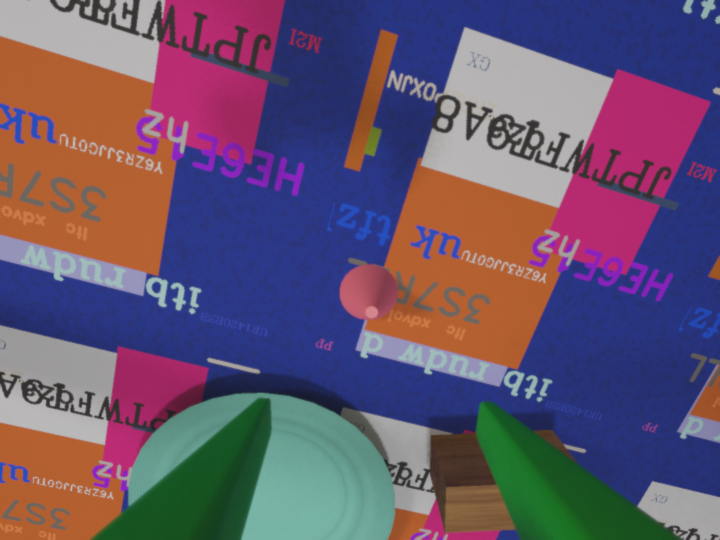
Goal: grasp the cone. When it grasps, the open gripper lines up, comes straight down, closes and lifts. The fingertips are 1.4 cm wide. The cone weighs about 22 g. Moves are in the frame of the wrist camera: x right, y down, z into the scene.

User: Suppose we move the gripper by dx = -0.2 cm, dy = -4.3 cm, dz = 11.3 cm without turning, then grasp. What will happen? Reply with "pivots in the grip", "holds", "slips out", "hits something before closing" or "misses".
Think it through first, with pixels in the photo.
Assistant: Open fingertips: (311, 278) and (418, 280)
Their height above the table: 3.5 cm
Way in: clear.
Between the pads: nothing. They close 0.8 cm to the side of it.
Answer: misses

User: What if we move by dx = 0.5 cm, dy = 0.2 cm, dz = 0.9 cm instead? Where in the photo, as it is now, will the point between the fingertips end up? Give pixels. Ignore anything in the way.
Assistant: (388, 412)

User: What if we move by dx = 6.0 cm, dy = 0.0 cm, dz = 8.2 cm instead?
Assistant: (476, 357)
